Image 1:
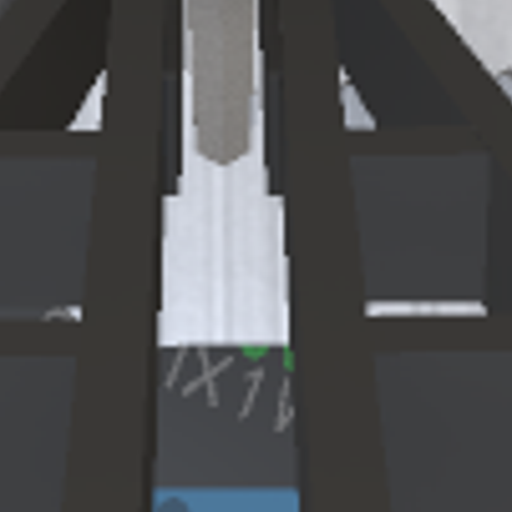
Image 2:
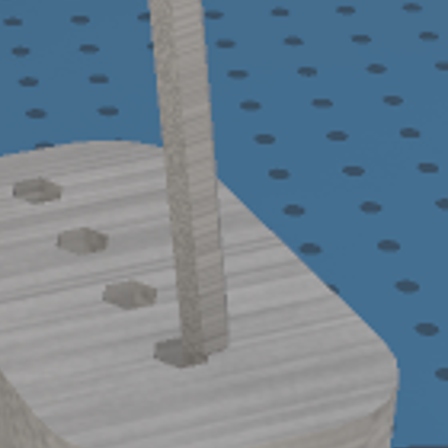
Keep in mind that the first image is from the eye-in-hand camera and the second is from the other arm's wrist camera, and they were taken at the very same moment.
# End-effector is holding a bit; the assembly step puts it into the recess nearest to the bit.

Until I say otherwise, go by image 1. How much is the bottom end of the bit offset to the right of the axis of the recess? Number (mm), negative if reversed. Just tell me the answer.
-0.1
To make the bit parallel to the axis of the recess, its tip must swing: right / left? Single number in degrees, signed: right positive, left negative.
1
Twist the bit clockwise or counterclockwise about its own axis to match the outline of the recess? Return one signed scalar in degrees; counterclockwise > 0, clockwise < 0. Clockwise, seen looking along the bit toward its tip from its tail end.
0
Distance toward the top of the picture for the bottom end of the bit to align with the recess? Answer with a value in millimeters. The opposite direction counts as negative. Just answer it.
2.3
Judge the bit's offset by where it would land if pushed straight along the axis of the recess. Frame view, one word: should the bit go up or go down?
up
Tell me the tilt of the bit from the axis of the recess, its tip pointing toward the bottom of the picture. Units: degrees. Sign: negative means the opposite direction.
8
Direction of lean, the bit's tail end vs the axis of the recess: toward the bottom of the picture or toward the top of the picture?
Up
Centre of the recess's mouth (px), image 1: [224, 106]
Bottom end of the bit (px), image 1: [222, 137]
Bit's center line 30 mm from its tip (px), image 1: [221, 22]
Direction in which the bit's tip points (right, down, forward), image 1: [0.00, 0.31, 0.95]
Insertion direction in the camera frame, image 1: [0.02, 0.17, 0.99]
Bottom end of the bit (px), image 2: [206, 343]
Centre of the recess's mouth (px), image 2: [181, 352]
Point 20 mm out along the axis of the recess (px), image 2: [196, 143]
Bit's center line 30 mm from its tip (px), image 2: [178, 29]
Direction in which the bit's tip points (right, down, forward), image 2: [0.15, 0.78, 0.61]
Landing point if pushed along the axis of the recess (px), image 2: [206, 347]
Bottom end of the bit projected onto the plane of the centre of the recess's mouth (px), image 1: [222, 138]
